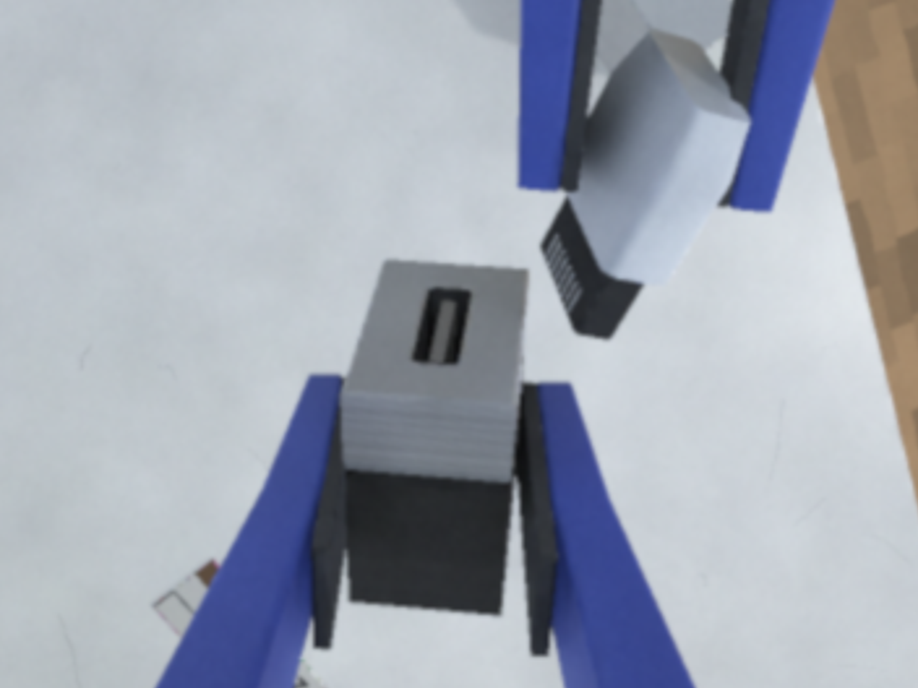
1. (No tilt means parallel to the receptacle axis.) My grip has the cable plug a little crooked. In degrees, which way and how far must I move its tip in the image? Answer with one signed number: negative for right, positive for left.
-21°
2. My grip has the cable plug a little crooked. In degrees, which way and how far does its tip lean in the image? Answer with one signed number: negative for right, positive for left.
21°
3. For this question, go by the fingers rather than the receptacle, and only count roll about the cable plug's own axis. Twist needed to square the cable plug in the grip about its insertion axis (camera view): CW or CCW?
CW
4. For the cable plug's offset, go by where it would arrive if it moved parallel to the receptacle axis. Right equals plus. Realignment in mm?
-15 mm
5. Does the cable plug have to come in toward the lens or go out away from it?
in
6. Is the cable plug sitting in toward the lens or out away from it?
out
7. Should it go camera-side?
Yes.
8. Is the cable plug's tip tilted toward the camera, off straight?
No.
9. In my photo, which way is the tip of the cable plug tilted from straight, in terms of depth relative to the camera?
Away from the camera
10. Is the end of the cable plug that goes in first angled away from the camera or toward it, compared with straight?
away
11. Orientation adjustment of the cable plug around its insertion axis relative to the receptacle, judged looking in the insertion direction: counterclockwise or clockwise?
clockwise
